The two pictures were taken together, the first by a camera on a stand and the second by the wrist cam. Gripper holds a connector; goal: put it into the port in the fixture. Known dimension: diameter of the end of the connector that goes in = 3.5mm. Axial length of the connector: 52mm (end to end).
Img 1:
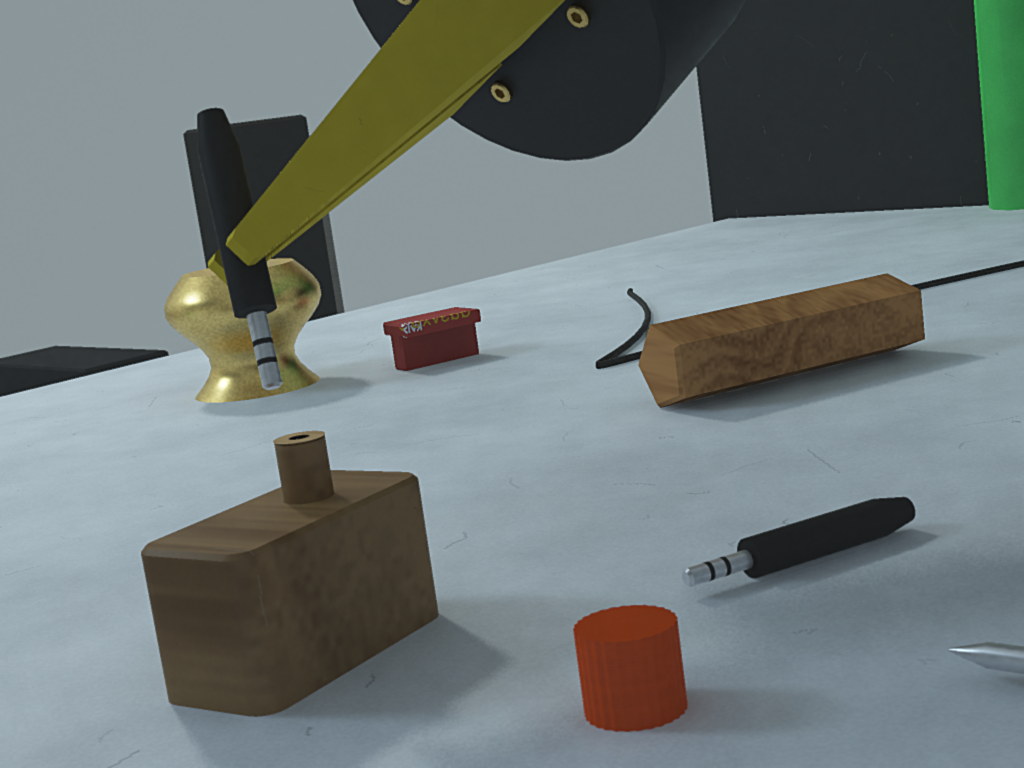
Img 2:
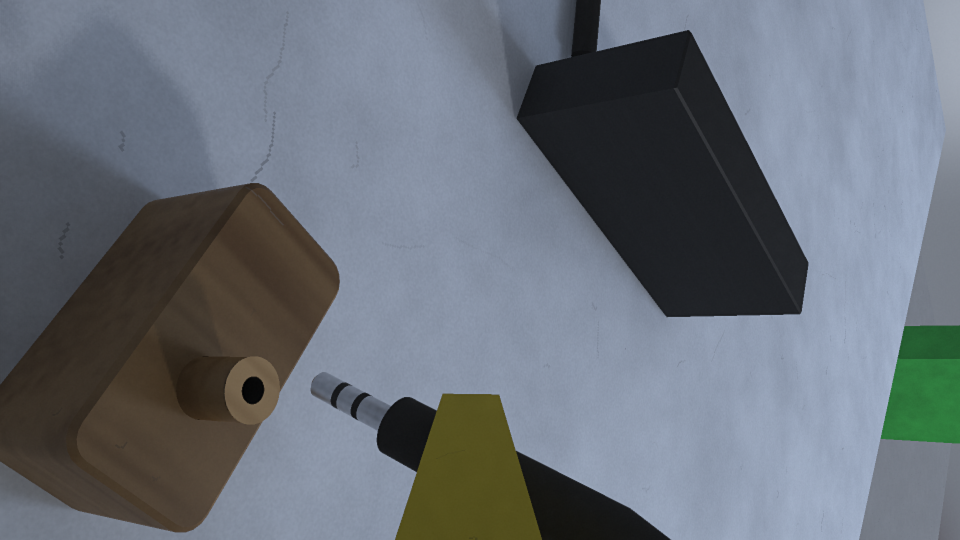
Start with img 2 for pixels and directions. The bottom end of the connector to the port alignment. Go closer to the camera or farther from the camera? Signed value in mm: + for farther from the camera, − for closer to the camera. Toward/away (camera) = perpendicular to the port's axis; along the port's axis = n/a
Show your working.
Img 2: tip at [317, 382], port at [252, 390]
Img 1: tip at [273, 387], port at [299, 437]
Let g be the gap along the axis, d the offset away from img 2's camera, and s the offset downward in img 2
s ≈ -1.3 mm
In img 2 it looks 8.2 mm out along the axis: 0.62 g + 0.78 d + 0.01 s = 8.2
In img 1 it looks 9.2 mm out along the axis: 0.98 g + 0.03 d + 0.19 s = 9.2
Solving: g = 9.5 mm, d = 2.9 mm
Answer: -2.9

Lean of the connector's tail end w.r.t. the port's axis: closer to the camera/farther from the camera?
Farther

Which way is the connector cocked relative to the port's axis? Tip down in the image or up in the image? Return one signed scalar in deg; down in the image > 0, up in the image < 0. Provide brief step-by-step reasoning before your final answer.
Tip at [317, 382]
30 mm back along its center line: [503, 481]
If it were straight, that would be at [502, 389]
The difference has a component of 93.5 px down in the image
At about 9.06 px/mm, that's 93.5 / 9.06 = 10.3 mm
Its tail end leans asin(10.3 / 30) = 20° that way, so its tip points up in the image
Answer: -20
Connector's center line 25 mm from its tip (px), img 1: [242, 252]
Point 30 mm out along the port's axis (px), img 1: [271, 268]
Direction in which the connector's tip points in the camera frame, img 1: [0.24, 0.96, -0.17]
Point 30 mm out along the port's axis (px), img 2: [420, 398]
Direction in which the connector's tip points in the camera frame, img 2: [-0.80, -0.31, 0.51]
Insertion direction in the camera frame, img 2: [-0.80, 0.05, 0.60]
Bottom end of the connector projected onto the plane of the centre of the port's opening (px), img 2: [270, 381]
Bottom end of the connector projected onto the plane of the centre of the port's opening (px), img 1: [282, 441]

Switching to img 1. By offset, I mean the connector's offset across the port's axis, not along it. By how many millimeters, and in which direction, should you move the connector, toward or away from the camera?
0.8 mm away from the camera

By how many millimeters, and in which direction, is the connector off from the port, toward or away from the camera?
0.8 mm toward the camera
